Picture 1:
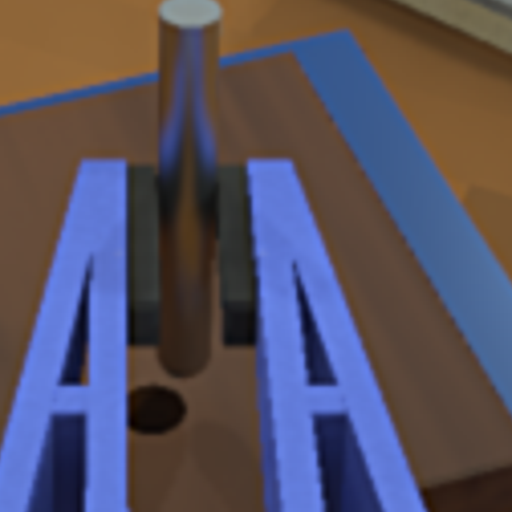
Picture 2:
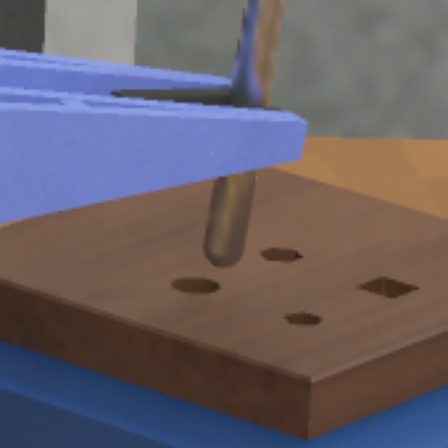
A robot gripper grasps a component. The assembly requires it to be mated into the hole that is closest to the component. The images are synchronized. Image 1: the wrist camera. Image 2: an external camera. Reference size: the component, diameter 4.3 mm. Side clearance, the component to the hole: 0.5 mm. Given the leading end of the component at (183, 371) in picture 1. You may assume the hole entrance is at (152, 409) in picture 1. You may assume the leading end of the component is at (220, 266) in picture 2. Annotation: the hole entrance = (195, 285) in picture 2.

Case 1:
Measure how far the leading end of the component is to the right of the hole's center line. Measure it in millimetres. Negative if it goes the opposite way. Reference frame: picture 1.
2.4

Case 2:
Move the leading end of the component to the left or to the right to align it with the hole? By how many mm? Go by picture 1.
2.4 mm left

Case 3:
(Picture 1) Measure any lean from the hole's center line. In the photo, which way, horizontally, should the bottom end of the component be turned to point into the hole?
Right

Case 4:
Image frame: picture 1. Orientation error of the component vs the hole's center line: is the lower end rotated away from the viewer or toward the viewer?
toward

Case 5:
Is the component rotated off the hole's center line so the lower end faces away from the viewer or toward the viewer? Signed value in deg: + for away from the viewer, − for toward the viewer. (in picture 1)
-6

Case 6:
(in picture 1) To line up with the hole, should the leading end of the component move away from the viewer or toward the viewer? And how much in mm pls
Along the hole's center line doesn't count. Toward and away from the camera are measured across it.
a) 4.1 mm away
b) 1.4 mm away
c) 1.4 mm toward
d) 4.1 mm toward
c
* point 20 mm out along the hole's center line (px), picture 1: (147, 220)
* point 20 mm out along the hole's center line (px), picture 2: (205, 105)
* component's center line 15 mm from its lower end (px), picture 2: (243, 130)
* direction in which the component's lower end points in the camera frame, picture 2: [-0.15, 0.94, 0.32]
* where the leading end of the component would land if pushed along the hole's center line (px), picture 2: (219, 290)
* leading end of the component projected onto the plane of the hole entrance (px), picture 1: (183, 396)

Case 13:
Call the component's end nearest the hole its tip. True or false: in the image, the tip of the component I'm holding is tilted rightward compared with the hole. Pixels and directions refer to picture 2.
False

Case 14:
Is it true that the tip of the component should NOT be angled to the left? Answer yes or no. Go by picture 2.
yes
